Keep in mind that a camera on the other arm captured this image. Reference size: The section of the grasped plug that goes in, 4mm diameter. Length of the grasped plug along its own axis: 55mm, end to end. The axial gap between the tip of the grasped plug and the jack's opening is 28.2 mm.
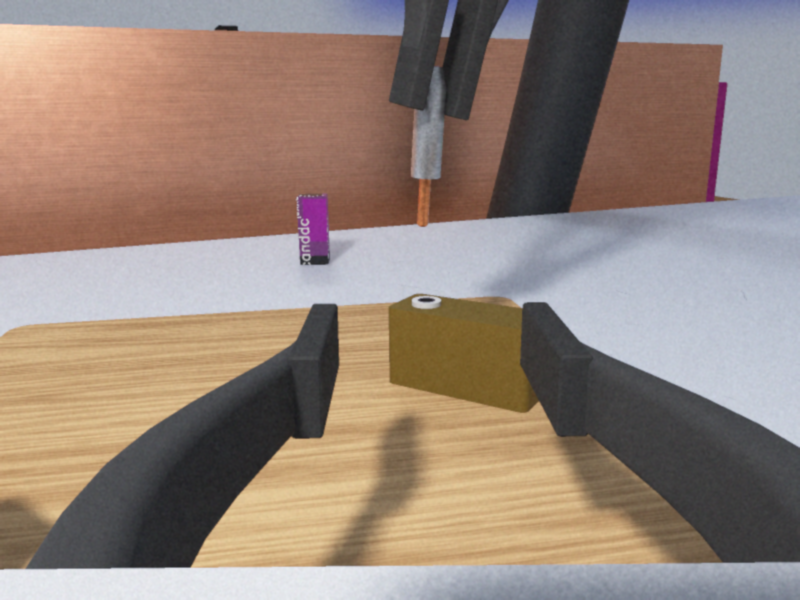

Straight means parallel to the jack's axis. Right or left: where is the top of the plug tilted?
right

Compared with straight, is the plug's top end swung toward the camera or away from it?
The top end is swung toward the camera.

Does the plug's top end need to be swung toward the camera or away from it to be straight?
The top end needs to be swung away from the camera.

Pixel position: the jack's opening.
(426, 300)

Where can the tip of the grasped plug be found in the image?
(422, 226)

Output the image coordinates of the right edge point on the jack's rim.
(432, 300)

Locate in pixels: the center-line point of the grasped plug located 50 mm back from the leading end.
(431, 81)

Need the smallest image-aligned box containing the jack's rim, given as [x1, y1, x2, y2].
[420, 298, 432, 301]

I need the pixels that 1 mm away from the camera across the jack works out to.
0.7

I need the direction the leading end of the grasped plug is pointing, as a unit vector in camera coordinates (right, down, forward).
[-0.05, 0.94, 0.35]

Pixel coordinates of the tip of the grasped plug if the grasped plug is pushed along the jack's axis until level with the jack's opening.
(422, 300)

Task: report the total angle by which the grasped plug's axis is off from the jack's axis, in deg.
6°
